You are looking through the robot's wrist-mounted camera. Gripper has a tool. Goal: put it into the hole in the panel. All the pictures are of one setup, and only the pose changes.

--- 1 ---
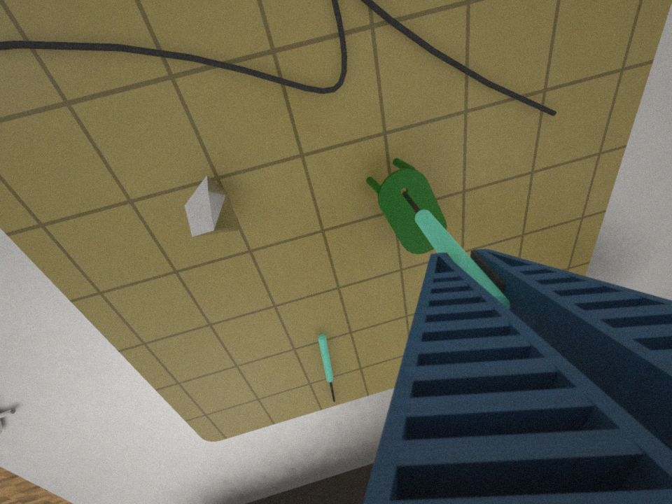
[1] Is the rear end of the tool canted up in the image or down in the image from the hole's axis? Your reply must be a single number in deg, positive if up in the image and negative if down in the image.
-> 2

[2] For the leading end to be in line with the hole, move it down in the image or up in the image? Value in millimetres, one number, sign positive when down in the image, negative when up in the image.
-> 3.7
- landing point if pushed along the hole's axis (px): (395,186)

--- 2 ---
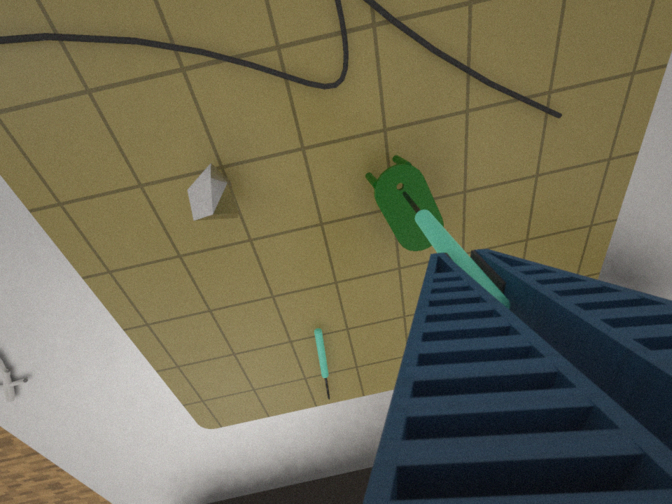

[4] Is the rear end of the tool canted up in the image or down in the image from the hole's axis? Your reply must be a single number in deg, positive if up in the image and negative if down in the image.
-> 1

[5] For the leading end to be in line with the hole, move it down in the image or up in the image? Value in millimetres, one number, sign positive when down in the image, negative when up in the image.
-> 1.5
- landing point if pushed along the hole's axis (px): (395,184)

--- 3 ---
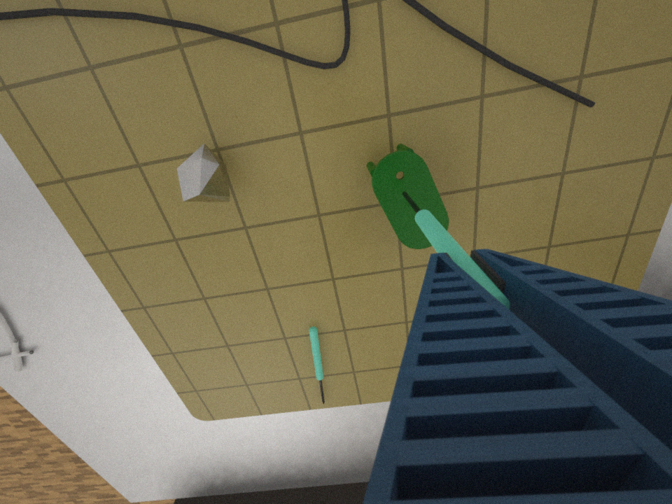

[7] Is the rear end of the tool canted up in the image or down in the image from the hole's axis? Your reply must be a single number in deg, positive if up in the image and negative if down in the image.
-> 0

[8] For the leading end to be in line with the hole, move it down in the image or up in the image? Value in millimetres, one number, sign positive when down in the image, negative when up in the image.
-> -7.8
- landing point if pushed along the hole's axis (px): (401,189)

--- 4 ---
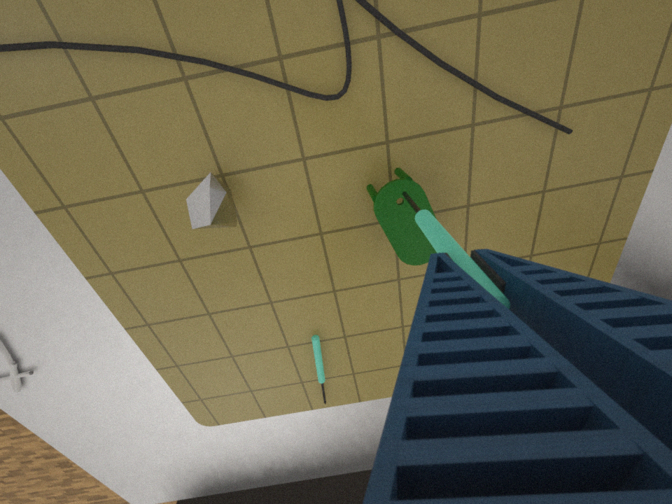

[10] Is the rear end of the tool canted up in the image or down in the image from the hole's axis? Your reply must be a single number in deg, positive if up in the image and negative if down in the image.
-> 2

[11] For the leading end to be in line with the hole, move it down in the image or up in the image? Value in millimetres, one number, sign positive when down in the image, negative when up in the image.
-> 8.8
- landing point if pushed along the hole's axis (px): (399,187)

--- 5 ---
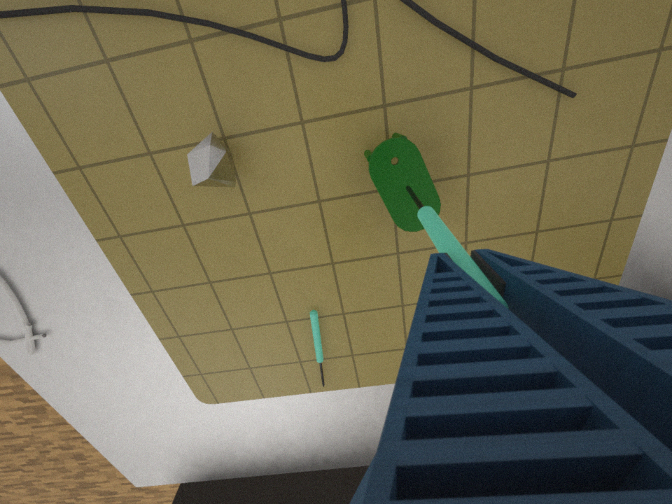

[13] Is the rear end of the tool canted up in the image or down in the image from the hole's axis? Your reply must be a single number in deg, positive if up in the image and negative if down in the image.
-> -2

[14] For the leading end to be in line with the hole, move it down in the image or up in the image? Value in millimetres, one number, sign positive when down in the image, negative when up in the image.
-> -9.7
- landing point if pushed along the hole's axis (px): (399,177)

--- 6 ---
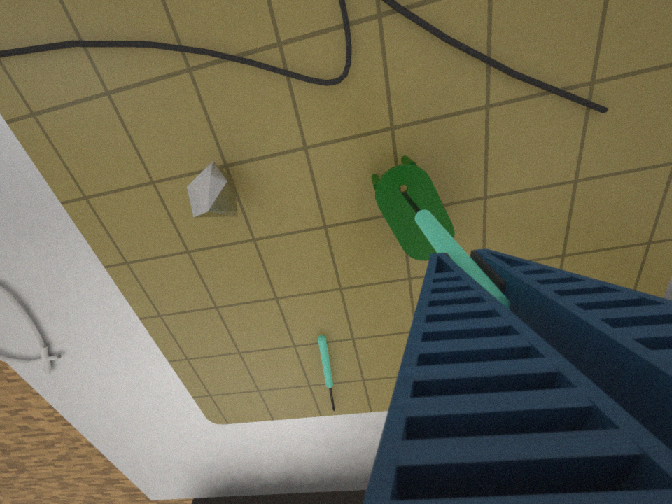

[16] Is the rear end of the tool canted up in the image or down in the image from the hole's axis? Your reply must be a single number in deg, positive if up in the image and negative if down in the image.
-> 0

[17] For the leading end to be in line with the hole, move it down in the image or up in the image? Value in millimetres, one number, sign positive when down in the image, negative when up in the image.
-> -1.3
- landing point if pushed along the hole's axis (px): (402,191)
